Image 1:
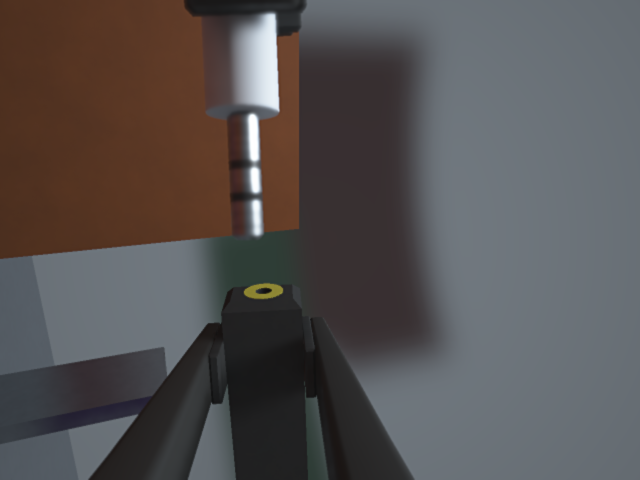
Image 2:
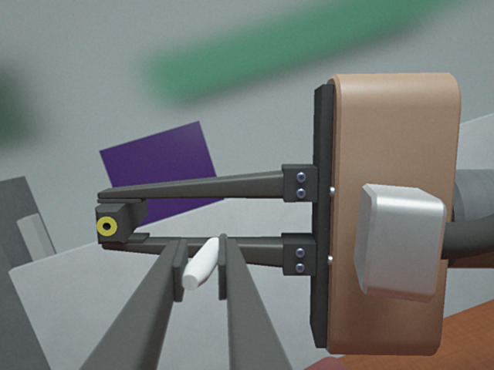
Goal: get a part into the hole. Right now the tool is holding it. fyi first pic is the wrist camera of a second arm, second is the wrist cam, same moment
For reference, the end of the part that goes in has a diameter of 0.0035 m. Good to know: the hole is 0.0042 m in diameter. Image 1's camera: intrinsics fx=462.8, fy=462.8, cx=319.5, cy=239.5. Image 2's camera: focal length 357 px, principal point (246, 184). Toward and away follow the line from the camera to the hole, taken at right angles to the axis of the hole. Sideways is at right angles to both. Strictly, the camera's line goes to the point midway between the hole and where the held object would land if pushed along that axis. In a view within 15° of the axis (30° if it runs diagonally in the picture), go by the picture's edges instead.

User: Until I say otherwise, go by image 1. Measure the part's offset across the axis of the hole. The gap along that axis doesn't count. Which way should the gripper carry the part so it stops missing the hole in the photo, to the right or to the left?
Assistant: It should carry it to the right.
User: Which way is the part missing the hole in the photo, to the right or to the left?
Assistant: It's missing it to the left.
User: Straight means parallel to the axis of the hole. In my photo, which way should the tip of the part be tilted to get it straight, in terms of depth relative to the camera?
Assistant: Away from the camera
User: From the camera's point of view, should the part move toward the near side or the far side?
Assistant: Toward the far side.
